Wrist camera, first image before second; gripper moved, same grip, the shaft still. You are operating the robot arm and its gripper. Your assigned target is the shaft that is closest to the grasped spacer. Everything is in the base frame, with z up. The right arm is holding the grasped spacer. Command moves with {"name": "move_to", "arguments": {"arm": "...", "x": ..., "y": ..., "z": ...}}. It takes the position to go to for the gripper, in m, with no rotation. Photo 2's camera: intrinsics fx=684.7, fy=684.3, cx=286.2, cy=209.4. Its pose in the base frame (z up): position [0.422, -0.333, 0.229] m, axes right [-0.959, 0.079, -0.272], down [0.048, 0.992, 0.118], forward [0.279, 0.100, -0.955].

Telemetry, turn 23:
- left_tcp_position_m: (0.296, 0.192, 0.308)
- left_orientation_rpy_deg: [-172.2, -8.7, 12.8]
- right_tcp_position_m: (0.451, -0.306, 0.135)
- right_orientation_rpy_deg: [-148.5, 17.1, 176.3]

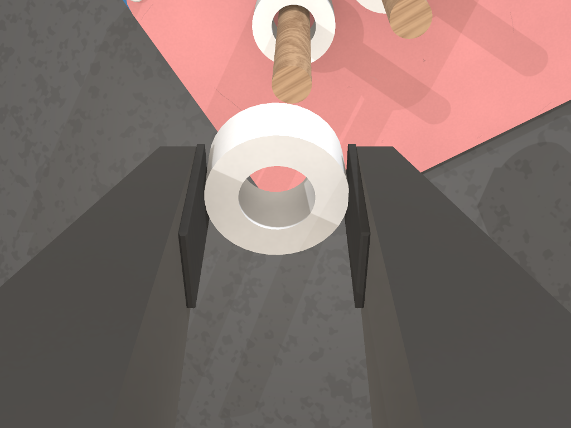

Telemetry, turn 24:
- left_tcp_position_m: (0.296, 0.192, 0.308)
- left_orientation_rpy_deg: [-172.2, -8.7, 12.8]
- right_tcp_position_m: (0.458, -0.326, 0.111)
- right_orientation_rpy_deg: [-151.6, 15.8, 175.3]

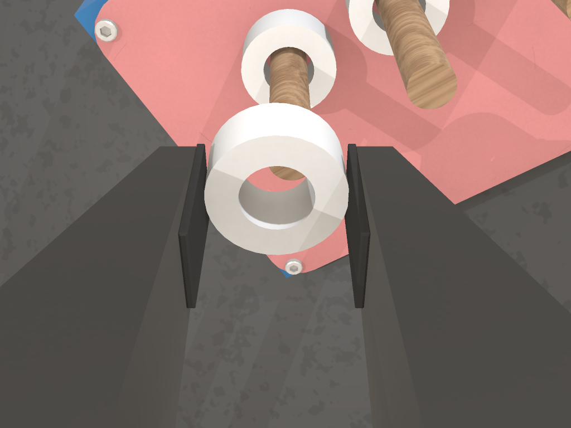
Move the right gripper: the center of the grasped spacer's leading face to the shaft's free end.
{"name": "move_to", "arguments": {"arm": "right", "x": 0.459, "y": -0.326, "z": 0.096}}

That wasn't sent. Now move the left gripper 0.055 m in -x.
{"name": "move_to", "arguments": {"arm": "left", "x": 0.241, "y": 0.192, "z": 0.308}}
